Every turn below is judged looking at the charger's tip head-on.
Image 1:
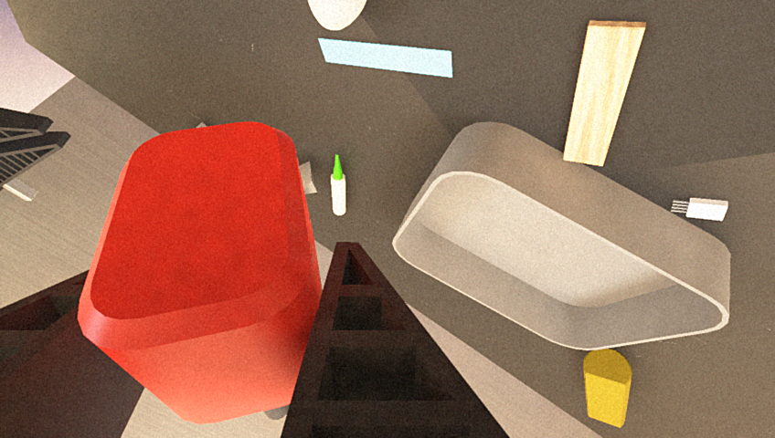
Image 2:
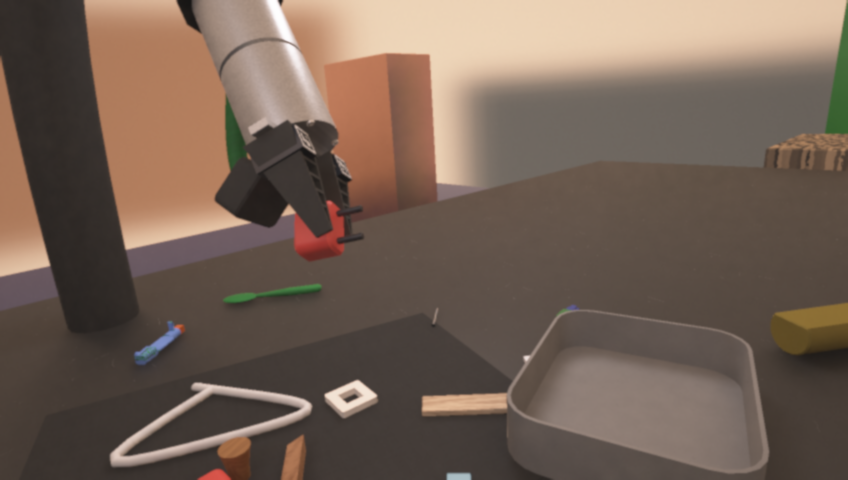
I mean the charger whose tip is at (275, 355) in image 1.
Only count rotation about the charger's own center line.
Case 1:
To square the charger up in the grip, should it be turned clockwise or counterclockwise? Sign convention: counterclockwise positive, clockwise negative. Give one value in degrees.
13.9

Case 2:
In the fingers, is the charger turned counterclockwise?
no
